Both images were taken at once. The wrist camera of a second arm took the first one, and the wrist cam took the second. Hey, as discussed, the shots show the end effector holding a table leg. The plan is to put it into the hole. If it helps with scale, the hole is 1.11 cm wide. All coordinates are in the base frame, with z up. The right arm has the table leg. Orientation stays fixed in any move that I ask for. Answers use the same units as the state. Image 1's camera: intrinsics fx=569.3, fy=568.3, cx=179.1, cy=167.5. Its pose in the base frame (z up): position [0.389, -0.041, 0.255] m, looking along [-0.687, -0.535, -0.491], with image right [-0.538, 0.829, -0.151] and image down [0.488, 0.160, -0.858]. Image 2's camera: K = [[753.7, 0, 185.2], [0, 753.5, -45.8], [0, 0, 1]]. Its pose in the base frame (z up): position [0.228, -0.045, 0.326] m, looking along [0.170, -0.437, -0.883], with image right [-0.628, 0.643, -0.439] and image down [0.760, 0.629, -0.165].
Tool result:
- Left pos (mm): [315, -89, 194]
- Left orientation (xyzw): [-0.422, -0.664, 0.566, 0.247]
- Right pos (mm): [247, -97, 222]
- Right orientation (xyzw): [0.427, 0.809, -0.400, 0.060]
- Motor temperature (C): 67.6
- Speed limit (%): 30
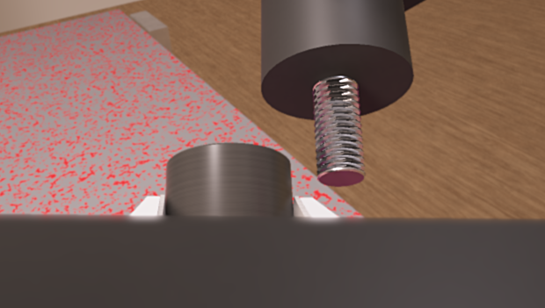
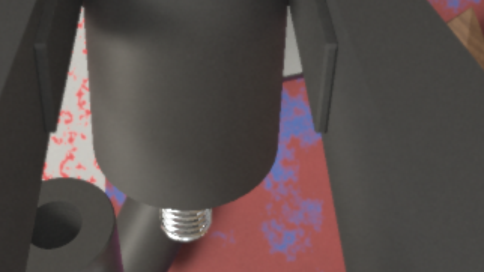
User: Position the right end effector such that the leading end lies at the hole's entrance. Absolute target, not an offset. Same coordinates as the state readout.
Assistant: [264, -113, 232]
